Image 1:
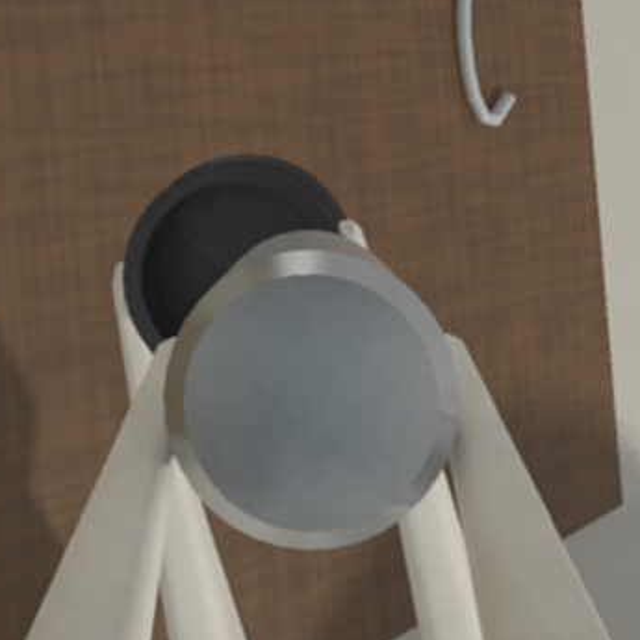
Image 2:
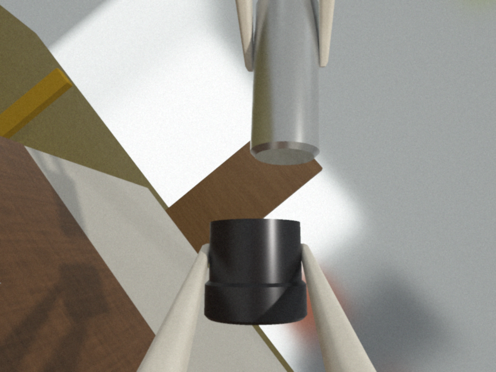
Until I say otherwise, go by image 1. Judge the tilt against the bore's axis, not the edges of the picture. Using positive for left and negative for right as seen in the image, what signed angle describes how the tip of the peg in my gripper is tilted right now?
2°
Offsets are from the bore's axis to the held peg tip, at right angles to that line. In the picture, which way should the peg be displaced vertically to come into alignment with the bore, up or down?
Up
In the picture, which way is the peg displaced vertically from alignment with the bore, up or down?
Down
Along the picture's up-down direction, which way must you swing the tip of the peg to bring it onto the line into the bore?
Upward
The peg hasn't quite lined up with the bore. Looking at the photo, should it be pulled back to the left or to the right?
It should be pulled back to the left.
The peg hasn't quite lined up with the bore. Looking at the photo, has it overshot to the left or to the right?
It has overshot to the right.
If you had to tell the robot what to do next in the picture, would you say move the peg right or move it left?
I'd say move it left.
